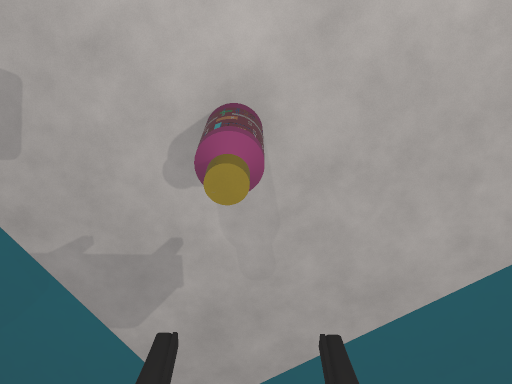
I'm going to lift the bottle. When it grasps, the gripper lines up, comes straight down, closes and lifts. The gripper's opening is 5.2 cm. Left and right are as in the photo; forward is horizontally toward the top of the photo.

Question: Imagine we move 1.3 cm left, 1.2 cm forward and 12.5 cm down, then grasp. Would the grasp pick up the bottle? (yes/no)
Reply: yes

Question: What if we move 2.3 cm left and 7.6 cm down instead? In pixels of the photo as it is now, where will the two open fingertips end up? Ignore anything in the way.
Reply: (158, 231) and (256, 233)

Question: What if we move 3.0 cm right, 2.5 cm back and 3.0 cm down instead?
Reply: (258, 331) and (371, 332)

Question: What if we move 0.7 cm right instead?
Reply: (197, 338) and (338, 339)

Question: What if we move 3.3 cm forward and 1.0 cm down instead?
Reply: (175, 248) and (321, 250)
